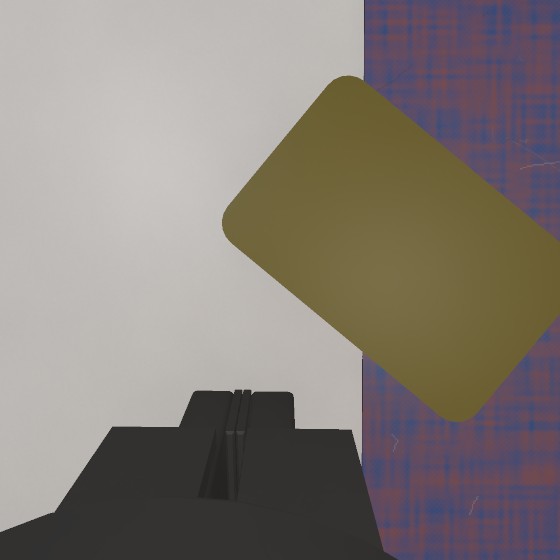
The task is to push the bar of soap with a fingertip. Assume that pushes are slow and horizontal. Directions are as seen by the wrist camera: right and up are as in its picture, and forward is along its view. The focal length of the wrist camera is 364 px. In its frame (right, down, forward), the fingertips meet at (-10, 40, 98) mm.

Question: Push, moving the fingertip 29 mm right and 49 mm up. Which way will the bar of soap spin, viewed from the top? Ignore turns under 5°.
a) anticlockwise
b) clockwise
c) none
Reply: b

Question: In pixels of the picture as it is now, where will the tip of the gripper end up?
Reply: (351, 243)
